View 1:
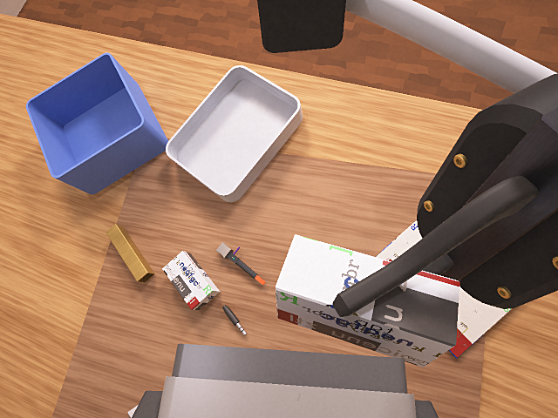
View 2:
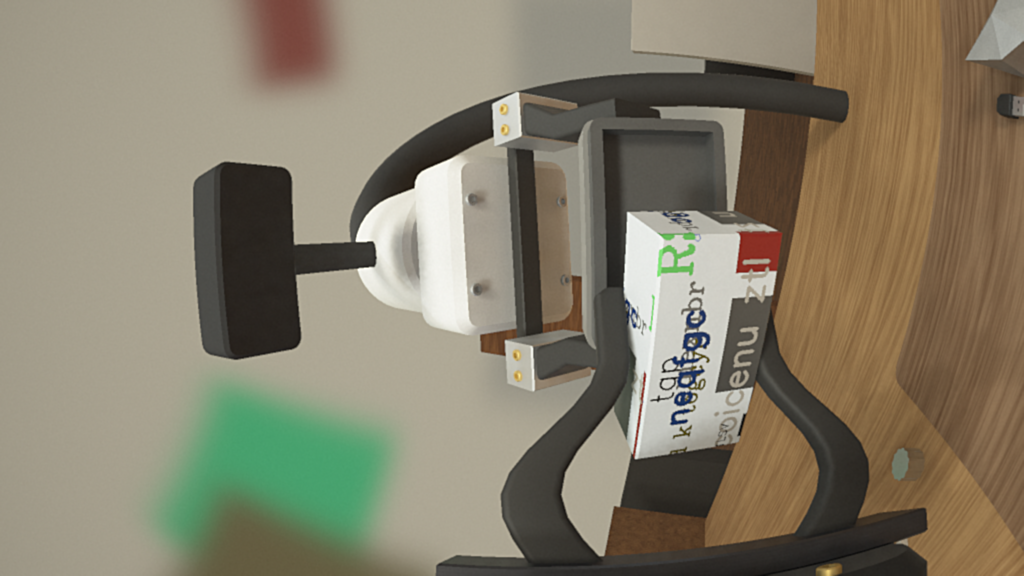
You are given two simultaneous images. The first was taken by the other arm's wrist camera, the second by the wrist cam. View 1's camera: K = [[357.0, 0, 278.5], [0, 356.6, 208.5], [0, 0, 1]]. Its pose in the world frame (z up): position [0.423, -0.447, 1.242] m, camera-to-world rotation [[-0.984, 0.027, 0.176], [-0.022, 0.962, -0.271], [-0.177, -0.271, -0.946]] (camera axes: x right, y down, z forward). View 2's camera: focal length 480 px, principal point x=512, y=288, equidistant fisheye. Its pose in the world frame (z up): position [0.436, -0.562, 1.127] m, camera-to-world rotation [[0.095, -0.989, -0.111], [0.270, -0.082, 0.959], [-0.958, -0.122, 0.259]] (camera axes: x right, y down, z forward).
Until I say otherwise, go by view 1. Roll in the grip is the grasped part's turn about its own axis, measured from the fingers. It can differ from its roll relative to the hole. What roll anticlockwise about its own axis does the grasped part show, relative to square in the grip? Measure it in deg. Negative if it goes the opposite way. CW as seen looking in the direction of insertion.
-1

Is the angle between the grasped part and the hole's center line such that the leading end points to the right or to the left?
Left

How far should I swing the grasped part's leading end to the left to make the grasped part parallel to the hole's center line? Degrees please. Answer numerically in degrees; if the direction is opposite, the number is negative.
-15

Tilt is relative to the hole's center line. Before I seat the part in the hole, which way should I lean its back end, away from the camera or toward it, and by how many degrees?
Toward the camera, by 9 degrees.

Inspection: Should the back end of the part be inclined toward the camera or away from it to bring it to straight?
The back end should be inclined 9° toward the camera.

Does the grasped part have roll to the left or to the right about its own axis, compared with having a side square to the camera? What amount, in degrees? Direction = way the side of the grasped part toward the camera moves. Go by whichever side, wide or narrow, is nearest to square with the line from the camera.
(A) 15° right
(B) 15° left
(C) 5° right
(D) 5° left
C

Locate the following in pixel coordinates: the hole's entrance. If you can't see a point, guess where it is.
x=289, y=357

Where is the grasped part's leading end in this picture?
x=353, y=330

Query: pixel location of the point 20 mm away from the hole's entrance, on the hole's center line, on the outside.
x=292, y=294

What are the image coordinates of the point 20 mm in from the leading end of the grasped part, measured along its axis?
x=365, y=276

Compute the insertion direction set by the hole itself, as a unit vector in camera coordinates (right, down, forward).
[-0.07, 0.89, -0.46]

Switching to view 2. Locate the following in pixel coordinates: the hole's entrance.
x=663, y=234

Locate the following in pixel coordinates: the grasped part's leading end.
x=674, y=316

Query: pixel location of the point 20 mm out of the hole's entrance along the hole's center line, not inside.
x=684, y=234

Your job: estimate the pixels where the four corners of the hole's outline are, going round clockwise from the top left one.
x=602, y=129, x=713, y=131, x=715, y=336, x=606, y=340

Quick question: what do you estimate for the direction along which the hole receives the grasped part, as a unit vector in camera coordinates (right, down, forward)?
[0.07, -0.11, 0.99]

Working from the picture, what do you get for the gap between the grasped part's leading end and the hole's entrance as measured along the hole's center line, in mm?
9.3 mm

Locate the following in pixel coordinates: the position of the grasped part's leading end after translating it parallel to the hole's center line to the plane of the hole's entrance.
x=665, y=310

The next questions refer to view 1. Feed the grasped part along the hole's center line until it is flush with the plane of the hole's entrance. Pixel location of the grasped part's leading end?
x=354, y=361
